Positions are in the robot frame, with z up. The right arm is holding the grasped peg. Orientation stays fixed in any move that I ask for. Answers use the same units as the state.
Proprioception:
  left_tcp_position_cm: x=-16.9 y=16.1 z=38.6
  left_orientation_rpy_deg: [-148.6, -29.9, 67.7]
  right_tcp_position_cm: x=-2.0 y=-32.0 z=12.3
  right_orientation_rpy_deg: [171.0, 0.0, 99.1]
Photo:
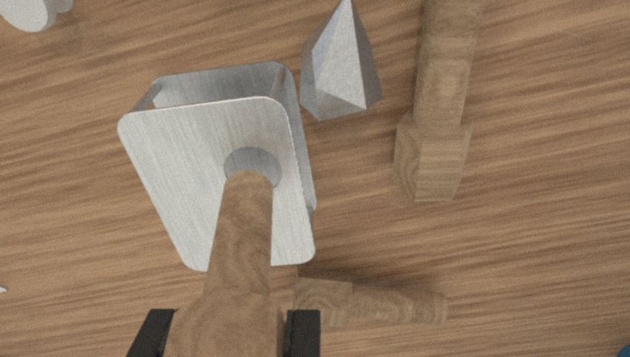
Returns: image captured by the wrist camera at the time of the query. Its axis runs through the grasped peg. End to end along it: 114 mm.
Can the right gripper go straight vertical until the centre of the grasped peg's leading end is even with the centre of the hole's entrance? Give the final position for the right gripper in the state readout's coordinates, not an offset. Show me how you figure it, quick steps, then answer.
Now at x=-2.0 y=-32.0 z=12.3
Move by x=0.0 y=0.0 z=-0.5
x: -2.0 + 0.0 = -2.0
y: -32.0 + 0.0 = -32.0
z: 12.3 - 0.5 = 11.8
Answer: x=-2.0 y=-32.0 z=11.8

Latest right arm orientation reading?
[171.0, 0.0, 99.1]
